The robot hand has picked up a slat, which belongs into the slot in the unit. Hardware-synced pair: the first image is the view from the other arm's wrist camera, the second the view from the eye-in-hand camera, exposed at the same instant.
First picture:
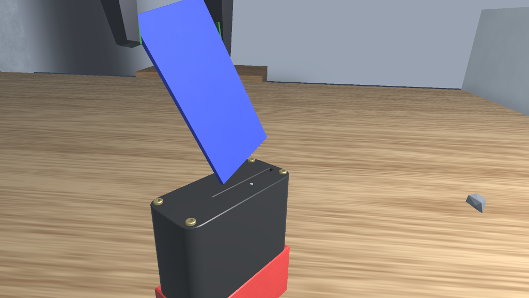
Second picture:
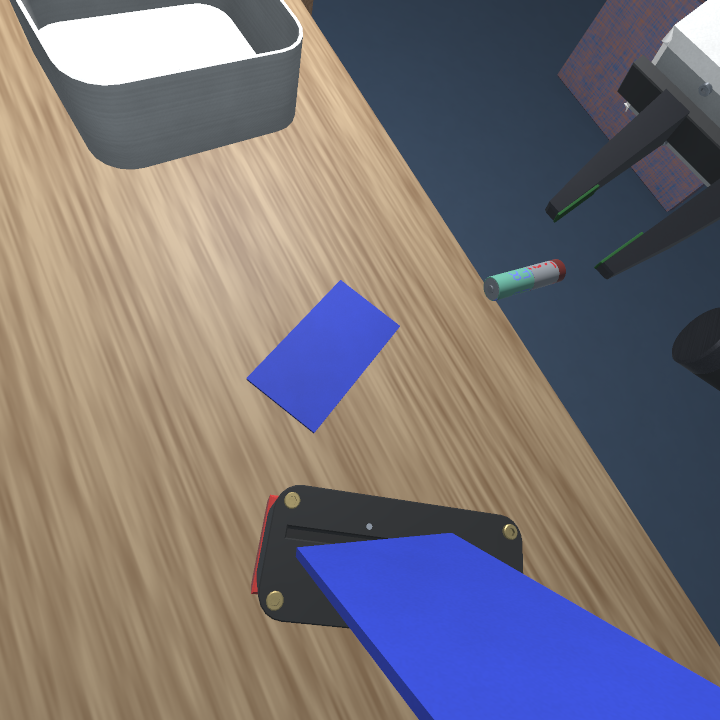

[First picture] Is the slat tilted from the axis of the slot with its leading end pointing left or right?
Right
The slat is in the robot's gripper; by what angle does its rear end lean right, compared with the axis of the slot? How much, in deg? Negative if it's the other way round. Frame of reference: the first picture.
-25
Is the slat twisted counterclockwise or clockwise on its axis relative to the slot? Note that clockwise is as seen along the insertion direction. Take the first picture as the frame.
Counterclockwise
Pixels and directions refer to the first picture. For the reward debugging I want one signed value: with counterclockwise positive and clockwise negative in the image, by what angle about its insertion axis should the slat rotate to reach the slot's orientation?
-9°
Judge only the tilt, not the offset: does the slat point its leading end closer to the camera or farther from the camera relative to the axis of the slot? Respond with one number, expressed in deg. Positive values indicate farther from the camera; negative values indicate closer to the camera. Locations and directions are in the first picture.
0
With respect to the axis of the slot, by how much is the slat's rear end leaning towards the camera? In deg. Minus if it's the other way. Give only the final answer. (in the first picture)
0
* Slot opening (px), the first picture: [245, 181]
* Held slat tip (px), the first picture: [246, 158]
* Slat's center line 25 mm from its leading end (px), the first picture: [228, 124]
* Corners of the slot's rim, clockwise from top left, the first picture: [212, 196], [269, 167], [273, 169], [216, 198]
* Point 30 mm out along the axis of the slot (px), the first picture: [246, 138]
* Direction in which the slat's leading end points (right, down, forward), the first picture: [0.40, 0.84, 0.37]
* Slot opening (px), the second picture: [367, 542]
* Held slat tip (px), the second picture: [380, 543]
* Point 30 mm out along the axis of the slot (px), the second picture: [394, 544]
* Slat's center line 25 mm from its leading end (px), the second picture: [430, 582]
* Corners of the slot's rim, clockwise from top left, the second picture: [287, 526], [443, 546], [443, 557], [286, 537]
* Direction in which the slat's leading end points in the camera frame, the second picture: [-0.45, -0.01, 0.89]
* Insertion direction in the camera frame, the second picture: [-0.22, 0.36, 0.91]
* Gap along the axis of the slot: 16 mm
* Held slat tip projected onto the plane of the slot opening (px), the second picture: [367, 542]
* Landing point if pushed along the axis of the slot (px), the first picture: [245, 181]
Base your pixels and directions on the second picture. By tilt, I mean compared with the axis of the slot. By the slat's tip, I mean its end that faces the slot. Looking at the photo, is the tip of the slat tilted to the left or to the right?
To the left.
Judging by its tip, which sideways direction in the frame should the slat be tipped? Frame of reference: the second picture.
Right
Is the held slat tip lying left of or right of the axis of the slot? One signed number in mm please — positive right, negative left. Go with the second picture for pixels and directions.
0
